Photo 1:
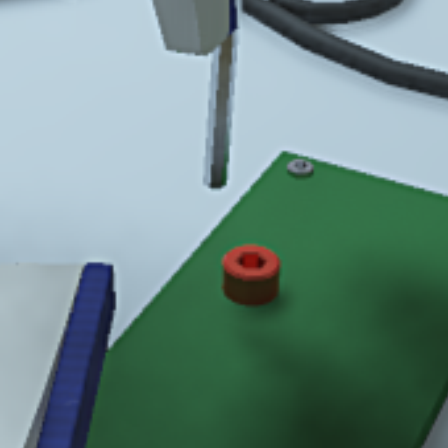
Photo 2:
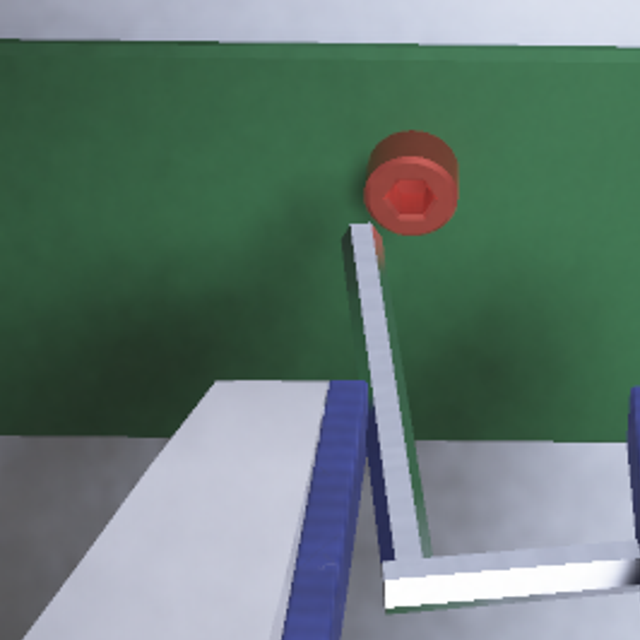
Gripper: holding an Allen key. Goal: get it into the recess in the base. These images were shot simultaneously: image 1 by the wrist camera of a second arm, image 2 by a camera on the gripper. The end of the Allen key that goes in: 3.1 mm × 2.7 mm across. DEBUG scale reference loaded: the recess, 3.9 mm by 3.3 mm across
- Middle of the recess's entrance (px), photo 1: (251, 260)
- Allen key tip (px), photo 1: (214, 185)
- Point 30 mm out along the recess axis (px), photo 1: (262, 57)
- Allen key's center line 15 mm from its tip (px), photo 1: (223, 73)
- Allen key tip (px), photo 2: (361, 237)
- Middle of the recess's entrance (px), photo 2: (410, 199)
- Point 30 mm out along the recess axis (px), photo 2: (394, 434)
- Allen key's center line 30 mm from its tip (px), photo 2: (398, 498)
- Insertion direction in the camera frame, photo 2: [0.00, -0.59, 0.81]
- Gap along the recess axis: 12.3 mm
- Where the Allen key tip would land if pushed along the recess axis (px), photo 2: (370, 154)
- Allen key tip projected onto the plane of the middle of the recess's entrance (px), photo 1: (212, 264)
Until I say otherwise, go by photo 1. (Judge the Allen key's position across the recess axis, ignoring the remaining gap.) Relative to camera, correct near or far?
Far
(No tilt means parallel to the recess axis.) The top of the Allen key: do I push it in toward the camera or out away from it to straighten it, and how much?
In toward the camera, 8 degrees
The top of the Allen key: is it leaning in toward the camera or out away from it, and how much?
Out away from the camera, 8 degrees
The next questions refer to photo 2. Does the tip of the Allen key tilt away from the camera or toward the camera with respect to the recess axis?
Away
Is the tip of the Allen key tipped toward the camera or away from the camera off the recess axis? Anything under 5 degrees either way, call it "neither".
neither
